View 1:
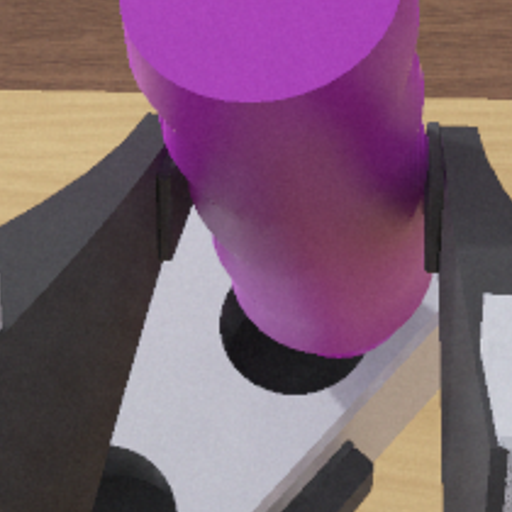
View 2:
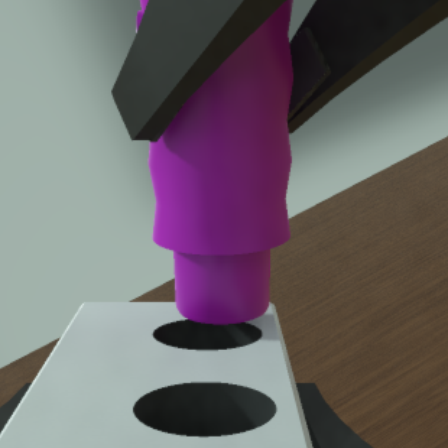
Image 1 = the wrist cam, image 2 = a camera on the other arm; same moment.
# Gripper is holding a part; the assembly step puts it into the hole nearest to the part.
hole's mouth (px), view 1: (296,321)
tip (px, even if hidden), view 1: (342,293)
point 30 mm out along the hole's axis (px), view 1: (287,232)
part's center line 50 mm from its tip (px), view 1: (303,141)
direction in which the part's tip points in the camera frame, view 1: [0.07, 0.46, 0.88]
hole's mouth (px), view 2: (207,333)
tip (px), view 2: (222,307)
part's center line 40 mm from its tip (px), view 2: (219,111)
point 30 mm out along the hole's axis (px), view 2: (207,185)
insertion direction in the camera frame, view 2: [0.00, 0.94, 0.34]
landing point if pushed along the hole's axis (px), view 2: (222,324)
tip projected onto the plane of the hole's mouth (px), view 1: (342,303)
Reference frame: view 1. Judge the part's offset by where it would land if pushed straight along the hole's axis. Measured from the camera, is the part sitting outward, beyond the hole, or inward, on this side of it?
Outward
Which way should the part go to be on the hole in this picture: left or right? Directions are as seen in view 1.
left
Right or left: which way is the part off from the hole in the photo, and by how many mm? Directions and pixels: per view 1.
Right, 7.0 mm
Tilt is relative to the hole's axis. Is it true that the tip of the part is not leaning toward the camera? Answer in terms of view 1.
Yes
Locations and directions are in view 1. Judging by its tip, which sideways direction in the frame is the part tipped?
Right
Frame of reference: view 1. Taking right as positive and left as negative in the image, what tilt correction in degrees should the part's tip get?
-4.7°
